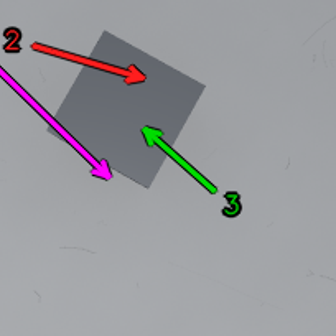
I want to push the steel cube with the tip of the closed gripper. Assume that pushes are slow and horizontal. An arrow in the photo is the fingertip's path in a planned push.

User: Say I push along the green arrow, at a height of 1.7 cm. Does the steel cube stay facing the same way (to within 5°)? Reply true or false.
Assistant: true
